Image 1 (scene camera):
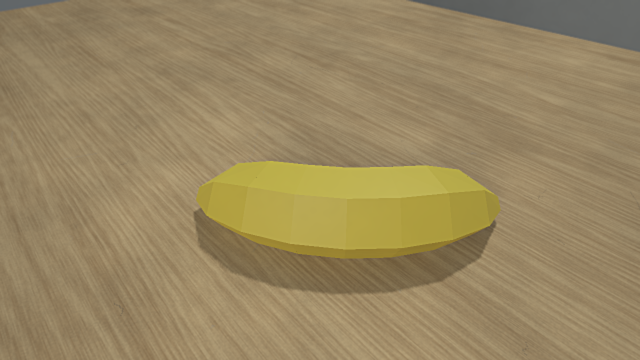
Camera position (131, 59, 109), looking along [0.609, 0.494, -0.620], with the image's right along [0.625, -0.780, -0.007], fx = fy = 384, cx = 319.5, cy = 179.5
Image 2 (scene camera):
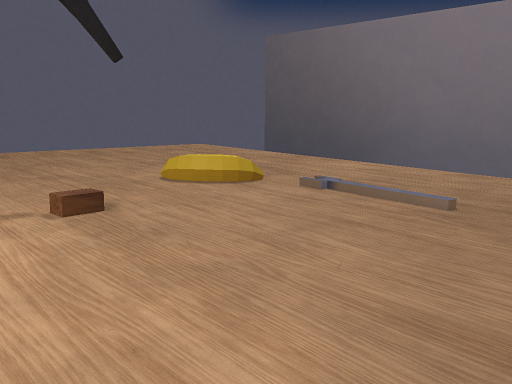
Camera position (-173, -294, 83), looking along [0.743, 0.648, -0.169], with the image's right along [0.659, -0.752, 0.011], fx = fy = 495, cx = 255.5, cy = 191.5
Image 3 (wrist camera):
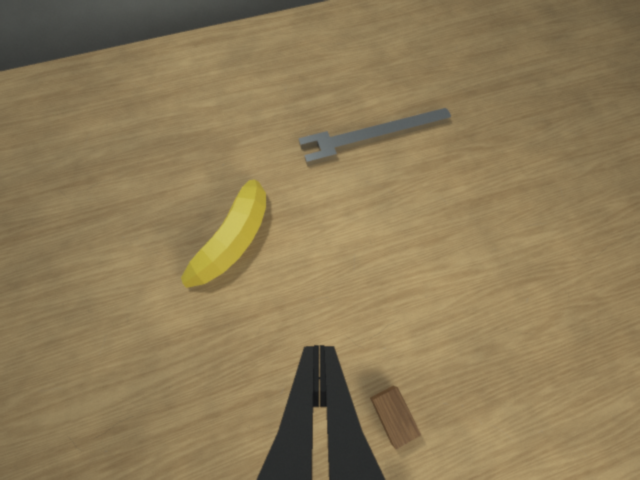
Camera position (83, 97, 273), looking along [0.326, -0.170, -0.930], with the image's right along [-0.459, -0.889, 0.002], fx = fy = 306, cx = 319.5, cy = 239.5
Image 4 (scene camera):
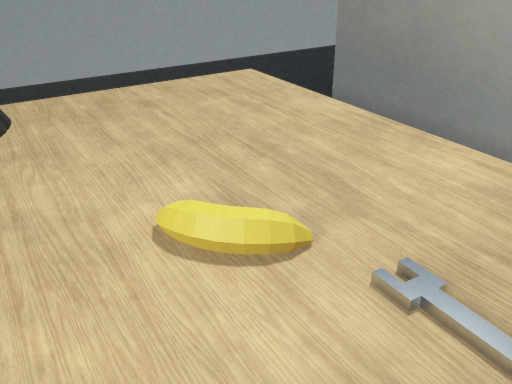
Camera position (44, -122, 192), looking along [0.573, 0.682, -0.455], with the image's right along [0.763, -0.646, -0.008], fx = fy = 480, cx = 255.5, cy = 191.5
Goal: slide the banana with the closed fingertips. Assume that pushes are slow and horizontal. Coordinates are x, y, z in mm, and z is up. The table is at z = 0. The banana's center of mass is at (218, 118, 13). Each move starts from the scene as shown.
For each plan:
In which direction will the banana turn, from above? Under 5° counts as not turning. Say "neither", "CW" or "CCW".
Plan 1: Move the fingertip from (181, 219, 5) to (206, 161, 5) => neither
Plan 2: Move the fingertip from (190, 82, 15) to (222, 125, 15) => neither
